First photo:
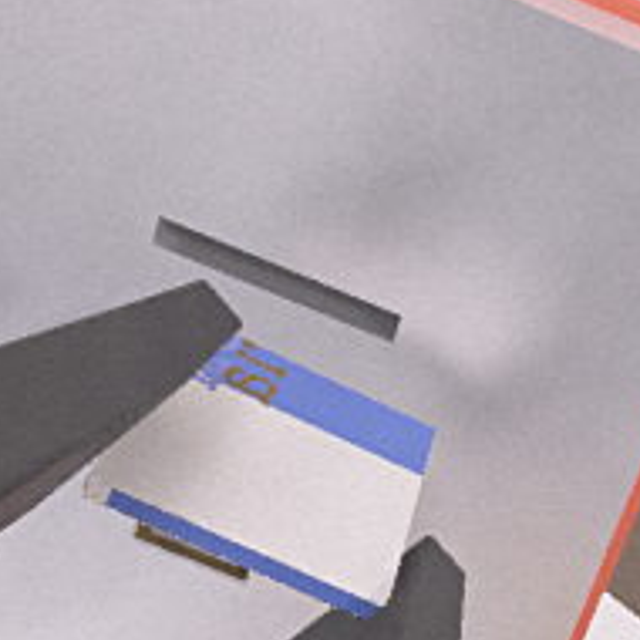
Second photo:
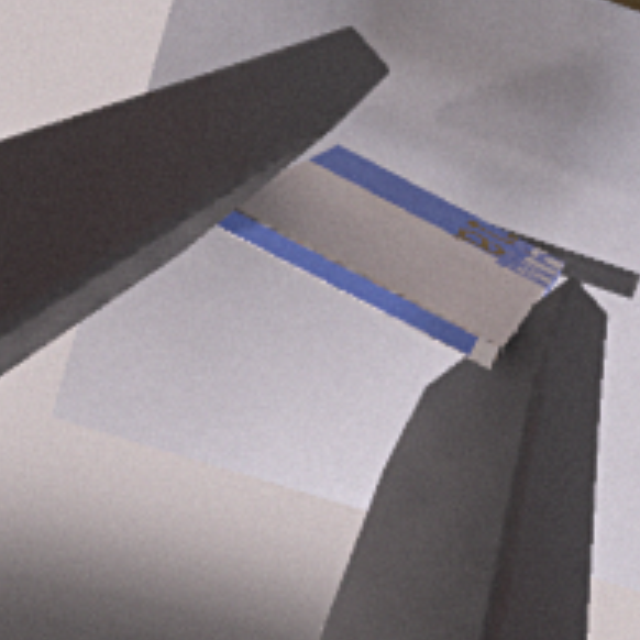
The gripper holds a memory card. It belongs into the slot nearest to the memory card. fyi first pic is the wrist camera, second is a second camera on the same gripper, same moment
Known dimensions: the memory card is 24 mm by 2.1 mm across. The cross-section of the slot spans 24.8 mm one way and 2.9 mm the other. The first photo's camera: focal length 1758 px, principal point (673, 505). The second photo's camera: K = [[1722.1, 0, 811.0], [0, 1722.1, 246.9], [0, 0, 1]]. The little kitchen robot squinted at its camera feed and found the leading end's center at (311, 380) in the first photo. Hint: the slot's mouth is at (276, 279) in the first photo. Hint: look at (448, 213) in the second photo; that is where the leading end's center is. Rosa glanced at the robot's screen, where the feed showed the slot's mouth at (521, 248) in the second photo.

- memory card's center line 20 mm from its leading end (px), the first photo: (267, 480)
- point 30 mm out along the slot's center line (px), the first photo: (155, 370)
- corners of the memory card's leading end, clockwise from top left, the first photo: (192, 313), (436, 427), (426, 445), (184, 332)
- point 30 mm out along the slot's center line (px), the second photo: (501, 355)
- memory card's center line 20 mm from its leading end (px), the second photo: (396, 255)
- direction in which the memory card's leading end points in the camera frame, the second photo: [0.01, -0.20, 0.98]
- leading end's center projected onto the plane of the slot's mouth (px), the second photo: (458, 185)
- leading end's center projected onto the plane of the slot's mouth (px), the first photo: (342, 351)
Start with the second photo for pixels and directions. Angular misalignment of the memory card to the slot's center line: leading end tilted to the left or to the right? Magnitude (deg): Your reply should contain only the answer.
8 degrees right
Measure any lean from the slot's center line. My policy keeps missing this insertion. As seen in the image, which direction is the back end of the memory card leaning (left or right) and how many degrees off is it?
Left, 8 degrees
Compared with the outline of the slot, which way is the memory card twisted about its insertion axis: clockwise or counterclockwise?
It's twisted clockwise.
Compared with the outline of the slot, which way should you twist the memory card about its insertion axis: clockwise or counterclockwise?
Twist it counterclockwise.
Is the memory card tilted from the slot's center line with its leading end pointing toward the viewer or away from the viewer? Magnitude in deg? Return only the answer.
4 degrees away
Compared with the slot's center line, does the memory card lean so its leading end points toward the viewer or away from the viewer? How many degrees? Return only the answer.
4 degrees away
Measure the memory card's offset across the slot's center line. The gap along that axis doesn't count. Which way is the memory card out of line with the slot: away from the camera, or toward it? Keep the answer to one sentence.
It is out of line toward the camera.
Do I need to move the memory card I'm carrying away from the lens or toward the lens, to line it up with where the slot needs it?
I need to move it away from the lens.
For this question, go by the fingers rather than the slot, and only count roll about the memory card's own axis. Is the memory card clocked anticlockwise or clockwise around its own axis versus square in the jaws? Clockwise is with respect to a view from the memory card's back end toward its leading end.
anticlockwise
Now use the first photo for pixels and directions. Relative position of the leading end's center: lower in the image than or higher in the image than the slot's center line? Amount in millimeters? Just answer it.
6.9 mm lower
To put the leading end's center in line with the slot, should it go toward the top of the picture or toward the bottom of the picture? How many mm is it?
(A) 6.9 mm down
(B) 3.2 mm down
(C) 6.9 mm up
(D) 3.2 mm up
C
